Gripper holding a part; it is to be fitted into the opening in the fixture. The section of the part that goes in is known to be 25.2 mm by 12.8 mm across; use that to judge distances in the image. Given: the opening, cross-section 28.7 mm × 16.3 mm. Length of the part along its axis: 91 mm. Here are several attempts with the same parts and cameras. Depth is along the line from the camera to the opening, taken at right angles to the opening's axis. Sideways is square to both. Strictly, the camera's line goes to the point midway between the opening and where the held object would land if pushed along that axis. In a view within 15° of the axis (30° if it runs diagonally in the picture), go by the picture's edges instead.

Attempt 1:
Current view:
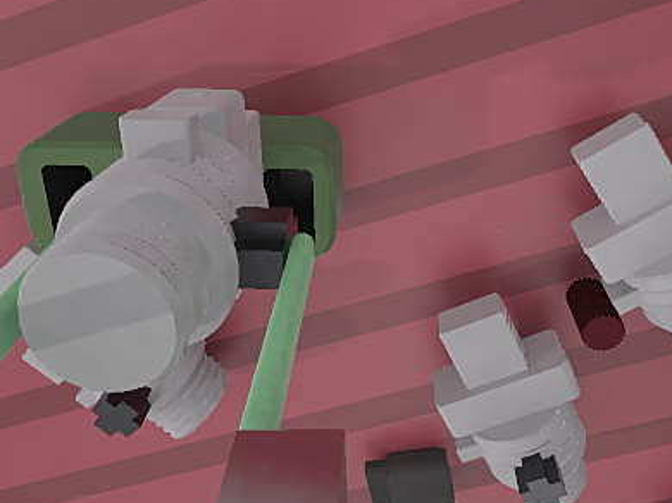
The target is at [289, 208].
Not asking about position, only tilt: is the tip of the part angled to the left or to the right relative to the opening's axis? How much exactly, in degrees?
3 degrees right
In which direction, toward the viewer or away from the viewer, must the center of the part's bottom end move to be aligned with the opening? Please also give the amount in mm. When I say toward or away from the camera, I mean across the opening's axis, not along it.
13 mm away
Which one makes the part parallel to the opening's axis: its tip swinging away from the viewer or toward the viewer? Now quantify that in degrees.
2 degrees toward
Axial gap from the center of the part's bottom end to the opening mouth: 1 mm

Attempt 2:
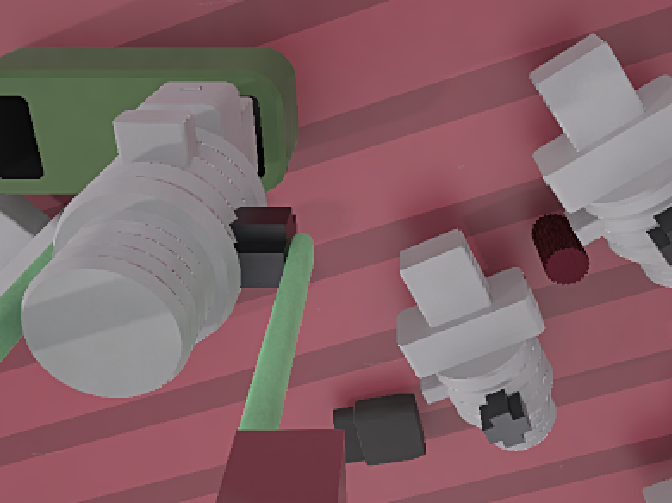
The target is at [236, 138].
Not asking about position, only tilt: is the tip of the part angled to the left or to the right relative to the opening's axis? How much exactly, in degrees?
1 degree right
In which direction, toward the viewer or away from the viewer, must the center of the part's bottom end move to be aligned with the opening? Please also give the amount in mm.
2 mm away
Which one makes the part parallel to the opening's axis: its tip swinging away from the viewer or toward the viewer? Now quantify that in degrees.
1 degree away
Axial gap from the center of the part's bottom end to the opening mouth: 2 mm
